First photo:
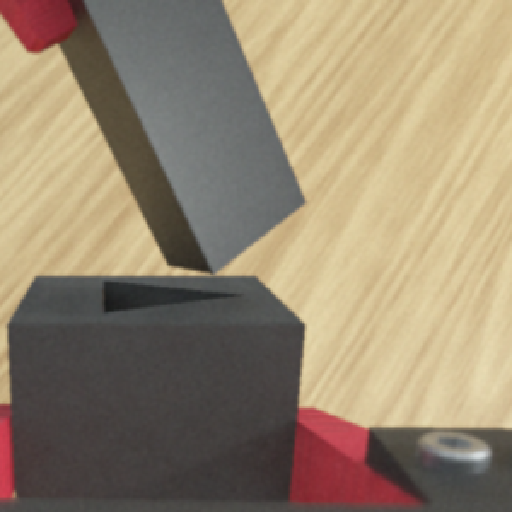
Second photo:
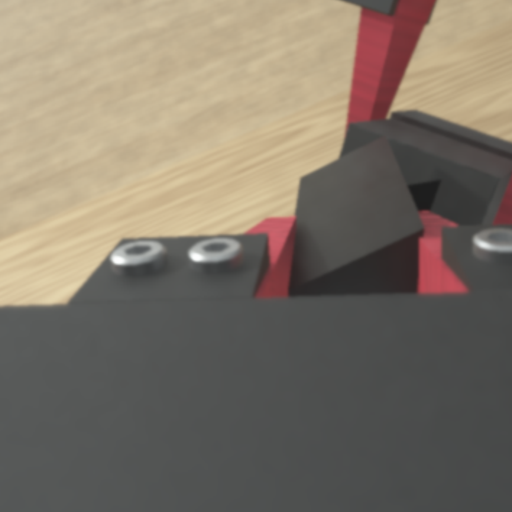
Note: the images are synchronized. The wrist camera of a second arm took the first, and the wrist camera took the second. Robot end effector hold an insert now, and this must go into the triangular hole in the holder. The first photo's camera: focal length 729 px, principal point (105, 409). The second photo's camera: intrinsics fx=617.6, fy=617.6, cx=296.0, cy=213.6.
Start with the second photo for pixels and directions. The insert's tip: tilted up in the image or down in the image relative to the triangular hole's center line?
Up
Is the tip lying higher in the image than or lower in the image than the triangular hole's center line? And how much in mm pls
Higher, 11.8 mm
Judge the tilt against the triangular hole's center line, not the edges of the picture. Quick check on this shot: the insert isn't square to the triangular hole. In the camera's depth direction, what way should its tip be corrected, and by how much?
Toward the camera, 21°
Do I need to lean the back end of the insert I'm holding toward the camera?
No.
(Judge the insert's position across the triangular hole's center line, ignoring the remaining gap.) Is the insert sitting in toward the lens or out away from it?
out
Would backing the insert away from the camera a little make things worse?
Yes
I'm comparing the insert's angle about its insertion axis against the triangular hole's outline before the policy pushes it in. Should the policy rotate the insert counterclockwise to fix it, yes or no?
No.
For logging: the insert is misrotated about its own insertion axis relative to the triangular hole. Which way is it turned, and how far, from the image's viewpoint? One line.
counterclockwise 13 degrees
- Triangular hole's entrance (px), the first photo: (150, 295)
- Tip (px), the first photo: (228, 247)
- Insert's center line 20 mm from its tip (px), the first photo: (163, 108)
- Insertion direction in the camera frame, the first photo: [0.00, 0.94, 0.35]
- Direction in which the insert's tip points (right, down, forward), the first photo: [0.47, 0.83, 0.30]
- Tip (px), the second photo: (354, 180)
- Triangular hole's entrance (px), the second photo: (397, 216)
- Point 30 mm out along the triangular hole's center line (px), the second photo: (344, 242)
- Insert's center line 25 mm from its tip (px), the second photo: (359, 215)
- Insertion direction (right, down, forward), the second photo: [0.49, -0.17, 0.86]
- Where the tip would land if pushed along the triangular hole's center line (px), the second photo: (367, 176)
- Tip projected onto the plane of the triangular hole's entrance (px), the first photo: (225, 304)
